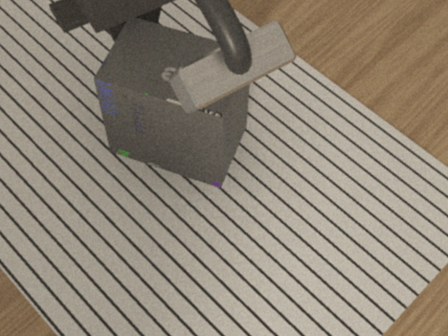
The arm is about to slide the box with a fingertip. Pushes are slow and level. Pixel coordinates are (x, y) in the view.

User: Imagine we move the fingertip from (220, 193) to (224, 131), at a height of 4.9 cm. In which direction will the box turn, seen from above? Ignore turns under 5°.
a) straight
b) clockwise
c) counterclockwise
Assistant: c
